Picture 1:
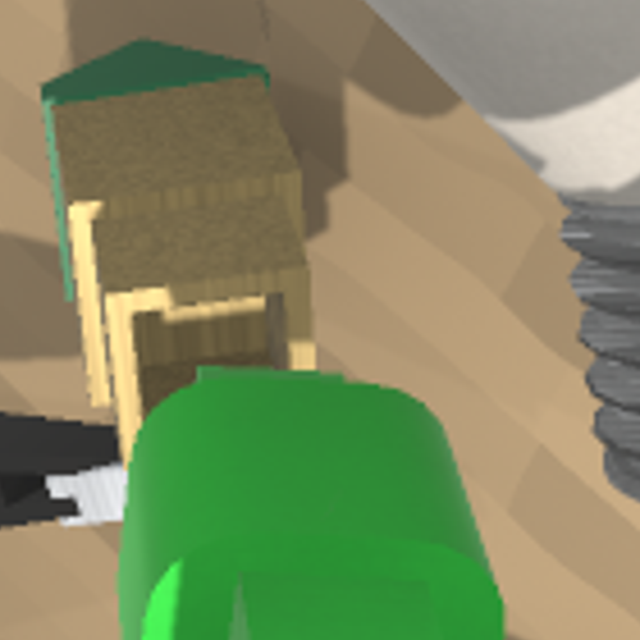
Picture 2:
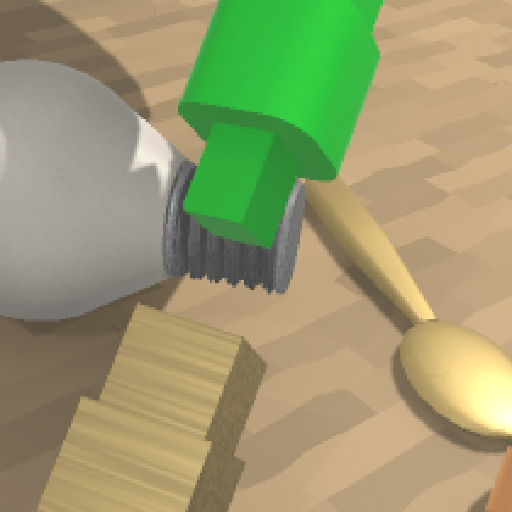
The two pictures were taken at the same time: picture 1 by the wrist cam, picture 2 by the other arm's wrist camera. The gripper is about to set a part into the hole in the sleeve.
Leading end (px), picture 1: (260, 428)
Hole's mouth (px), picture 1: (214, 371)
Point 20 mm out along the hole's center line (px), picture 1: (242, 475)
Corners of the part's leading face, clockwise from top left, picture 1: (200, 365), (338, 372), (319, 489), (186, 483)
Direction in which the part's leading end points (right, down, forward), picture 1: [0.07, -0.53, 0.84]
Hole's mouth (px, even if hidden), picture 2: (205, 335)
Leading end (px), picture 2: (226, 229)
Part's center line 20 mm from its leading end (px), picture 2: (265, 125)
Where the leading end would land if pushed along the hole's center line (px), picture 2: (187, 331)
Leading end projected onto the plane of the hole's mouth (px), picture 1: (231, 329)
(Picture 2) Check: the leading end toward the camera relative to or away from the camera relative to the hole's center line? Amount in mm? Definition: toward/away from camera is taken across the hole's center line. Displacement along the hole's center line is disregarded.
Away, 3 mm
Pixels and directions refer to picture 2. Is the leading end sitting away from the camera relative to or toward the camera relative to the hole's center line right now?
Away
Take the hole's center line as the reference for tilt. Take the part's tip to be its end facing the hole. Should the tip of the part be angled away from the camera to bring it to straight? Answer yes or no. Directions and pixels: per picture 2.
no
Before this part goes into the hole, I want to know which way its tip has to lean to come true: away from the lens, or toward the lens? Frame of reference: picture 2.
Toward the lens
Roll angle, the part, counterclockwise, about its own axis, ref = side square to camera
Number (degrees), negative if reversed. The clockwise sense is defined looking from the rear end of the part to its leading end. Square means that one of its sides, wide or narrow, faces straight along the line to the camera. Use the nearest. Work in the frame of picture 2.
-32
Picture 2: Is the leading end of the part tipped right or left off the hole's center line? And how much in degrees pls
Right, 1 degree
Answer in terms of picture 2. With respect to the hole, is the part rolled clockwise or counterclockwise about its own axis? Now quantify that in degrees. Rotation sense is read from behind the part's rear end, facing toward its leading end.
Clockwise, 11 degrees
